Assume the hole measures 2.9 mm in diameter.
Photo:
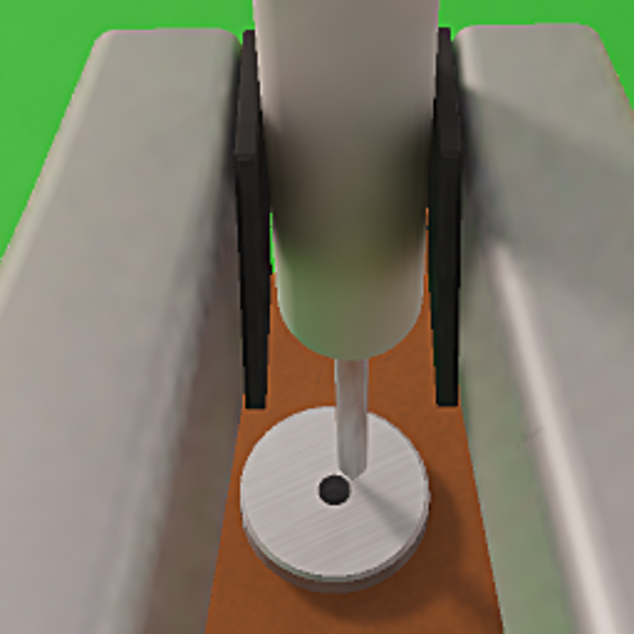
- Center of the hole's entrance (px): (334, 490)
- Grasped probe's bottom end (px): (352, 478)
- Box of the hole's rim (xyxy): [317, 474, 351, 505]
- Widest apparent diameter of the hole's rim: 33 px
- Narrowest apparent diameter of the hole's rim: 31 px
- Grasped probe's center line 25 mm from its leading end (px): (351, 369)
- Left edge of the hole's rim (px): (317, 490)
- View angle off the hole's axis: 24°
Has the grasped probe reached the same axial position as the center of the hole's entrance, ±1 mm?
Yes
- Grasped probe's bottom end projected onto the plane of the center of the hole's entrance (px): (352, 478)
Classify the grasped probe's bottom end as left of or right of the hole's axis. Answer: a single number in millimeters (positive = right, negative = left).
1.6
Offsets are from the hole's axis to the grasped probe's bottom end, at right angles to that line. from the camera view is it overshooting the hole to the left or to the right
to the right
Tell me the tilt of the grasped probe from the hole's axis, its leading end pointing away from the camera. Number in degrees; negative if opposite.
5
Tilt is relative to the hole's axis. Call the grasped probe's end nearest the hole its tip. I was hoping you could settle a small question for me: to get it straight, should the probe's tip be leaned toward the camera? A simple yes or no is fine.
Yes
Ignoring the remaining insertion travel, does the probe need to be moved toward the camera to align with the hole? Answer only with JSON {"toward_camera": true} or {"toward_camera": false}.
{"toward_camera": true}
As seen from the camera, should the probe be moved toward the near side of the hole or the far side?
near
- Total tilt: 5°
